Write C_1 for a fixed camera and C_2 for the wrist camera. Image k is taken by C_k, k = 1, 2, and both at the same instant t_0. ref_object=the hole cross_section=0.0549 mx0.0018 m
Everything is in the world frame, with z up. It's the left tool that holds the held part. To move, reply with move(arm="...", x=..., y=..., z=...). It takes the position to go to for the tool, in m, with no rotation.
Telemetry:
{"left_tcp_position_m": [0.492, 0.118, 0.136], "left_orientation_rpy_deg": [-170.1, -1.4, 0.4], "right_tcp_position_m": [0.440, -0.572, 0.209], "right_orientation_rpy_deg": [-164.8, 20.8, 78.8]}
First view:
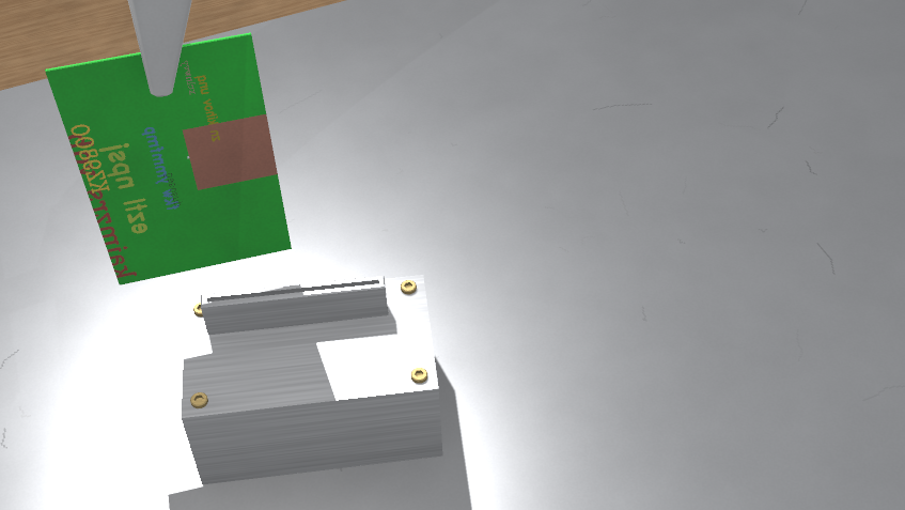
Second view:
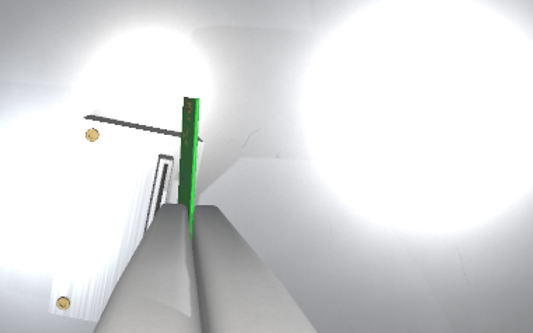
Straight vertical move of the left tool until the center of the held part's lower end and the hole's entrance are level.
move(arm="left", x=0.492, y=0.118, z=0.126)
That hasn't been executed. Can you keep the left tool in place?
move(arm="left", x=0.492, y=0.118, z=0.136)
